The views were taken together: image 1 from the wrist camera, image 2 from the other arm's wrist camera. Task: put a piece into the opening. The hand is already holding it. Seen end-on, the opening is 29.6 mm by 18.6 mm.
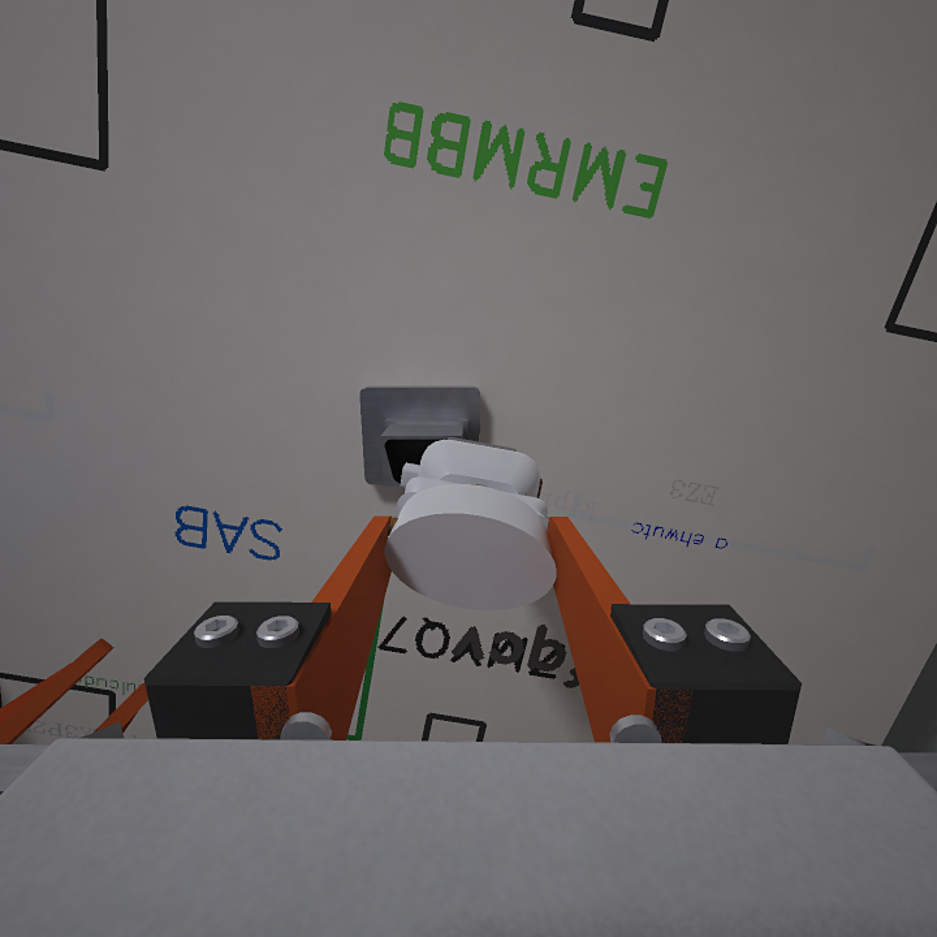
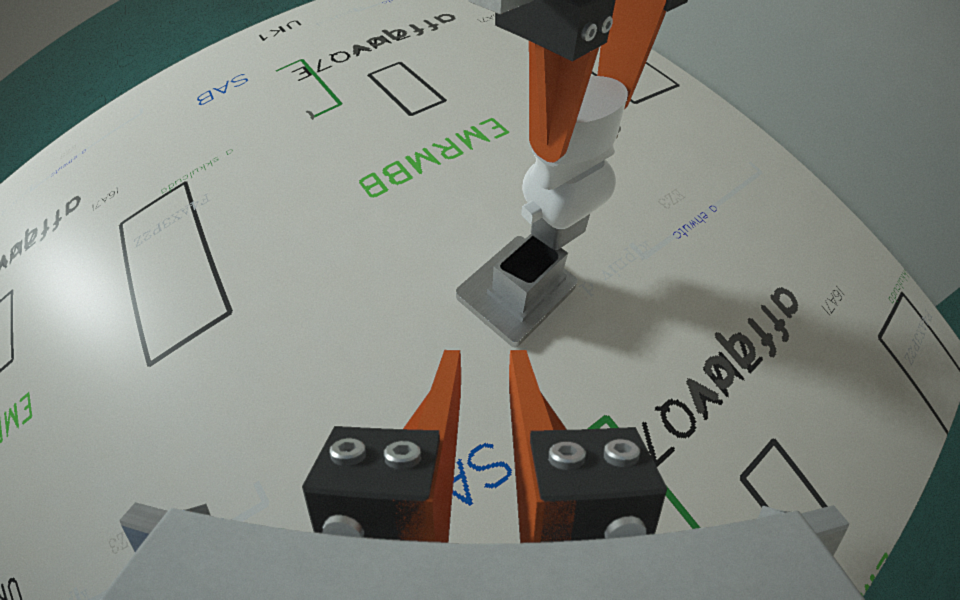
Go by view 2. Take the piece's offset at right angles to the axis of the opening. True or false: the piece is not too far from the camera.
False
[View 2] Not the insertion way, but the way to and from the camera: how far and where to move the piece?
20 mm closer to the camera
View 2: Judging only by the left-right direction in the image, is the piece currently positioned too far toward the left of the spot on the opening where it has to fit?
No
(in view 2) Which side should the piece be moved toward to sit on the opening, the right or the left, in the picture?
left
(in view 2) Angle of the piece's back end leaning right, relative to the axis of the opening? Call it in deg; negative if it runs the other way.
-1
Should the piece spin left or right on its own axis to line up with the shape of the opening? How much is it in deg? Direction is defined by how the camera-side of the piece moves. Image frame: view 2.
10° right
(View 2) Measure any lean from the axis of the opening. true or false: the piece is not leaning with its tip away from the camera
false
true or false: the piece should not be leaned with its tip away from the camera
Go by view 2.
true
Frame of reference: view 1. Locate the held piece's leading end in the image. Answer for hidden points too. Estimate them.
(478, 462)
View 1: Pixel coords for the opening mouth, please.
(422, 461)
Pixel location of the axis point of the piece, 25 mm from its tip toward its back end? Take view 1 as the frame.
(477, 482)
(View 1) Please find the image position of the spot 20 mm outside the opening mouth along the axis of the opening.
(416, 476)
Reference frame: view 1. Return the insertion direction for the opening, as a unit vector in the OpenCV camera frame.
[0.01, -0.28, 0.96]
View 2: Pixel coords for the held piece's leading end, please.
(560, 230)
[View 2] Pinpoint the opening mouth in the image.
(531, 259)
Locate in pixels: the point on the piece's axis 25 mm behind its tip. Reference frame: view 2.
(566, 199)
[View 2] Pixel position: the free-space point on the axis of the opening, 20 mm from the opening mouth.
(536, 234)
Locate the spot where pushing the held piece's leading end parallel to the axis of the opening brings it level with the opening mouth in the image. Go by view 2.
(559, 233)
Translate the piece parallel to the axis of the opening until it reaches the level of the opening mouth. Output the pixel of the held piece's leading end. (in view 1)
(478, 461)
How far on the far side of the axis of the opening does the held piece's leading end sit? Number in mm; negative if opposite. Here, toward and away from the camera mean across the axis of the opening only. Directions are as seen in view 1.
-4
